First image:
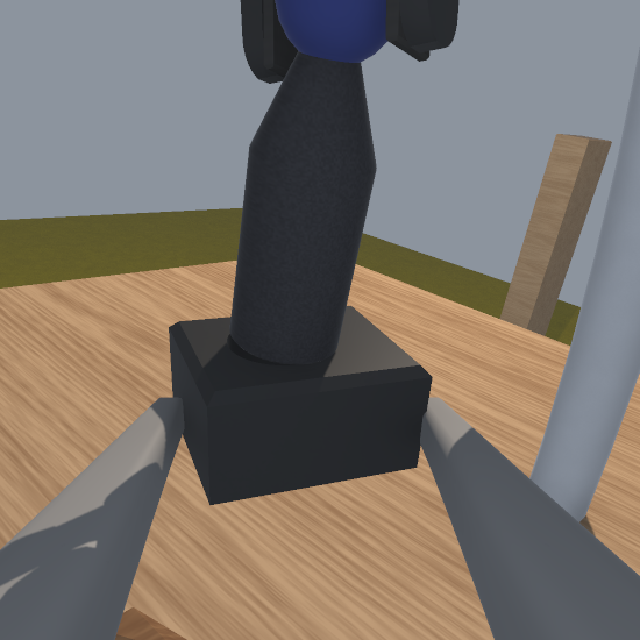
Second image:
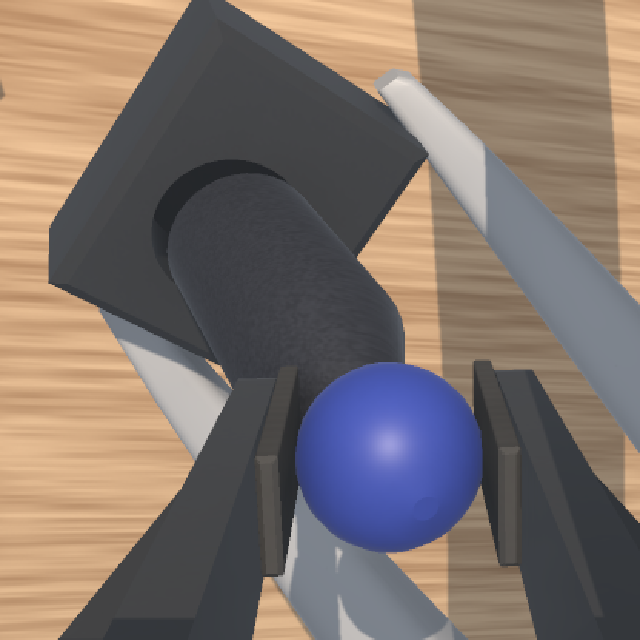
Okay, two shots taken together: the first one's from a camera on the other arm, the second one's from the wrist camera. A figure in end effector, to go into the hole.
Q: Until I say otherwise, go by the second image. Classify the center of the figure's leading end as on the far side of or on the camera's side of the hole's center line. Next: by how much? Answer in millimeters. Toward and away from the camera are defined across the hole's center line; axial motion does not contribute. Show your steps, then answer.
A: The second image: leading end at [243, 244], hole at [230, 233]
The first image: leading end at [283, 337], hole at [280, 341]
Let g be the gap along the axis, d the offset away from the second image's camera, and s the offset to the right in the second image
s ≈ 1.2 mm
In the second image it looks 2.0 mm out along the axis: 0.4 g + 0.92 d - 0.01 s = 2.0
In the first image it looks 0.8 mm out along the axis: 0.91 g - 0.38 d - 0.15 s = 0.8
Solving: g = 1.7 mm, d = 1.5 mm
So: Far side, 1.5 mm
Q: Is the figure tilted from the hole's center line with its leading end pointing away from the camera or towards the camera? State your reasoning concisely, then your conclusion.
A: Leading end at [243, 244]
50 mm back along its center line: [365, 421]
If it were straight, that would be at [303, 430]
The difference has a component of 12.9 px away from the camera
At about 7.94 px/mm, that's 12.9 / 7.94 = 1.6 mm
Its back end leans asin(1.6 / 50) = 2° that way, so its leading end points towards the camera
So: Towards
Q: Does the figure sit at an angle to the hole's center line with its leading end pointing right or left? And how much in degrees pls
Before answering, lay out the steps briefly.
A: Leading end at [243, 244]
50 mm back along its center line: [365, 421]
If it were straight, that would be at [303, 430]
The difference has a component of 62.7 px right
At about 9.54 px/mm, that's 62.7 / 9.54 = 6.6 mm
Its back end leans asin(6.6 / 50) = 8° that way, so its leading end points left
So: Left, 8 degrees
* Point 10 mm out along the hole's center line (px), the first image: [282, 293]
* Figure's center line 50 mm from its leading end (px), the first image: [331, 48]
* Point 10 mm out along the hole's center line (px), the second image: [239, 261]
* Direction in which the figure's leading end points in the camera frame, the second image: [-0.41, -0.43, 0.81]
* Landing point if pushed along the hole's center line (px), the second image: [241, 239]
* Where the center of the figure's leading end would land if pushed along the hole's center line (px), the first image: [283, 345]
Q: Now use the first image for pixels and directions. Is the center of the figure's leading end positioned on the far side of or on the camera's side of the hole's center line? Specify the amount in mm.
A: Camera's side, 1.8 mm
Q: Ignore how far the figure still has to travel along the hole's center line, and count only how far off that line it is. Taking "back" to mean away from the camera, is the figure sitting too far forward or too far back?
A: too far forward
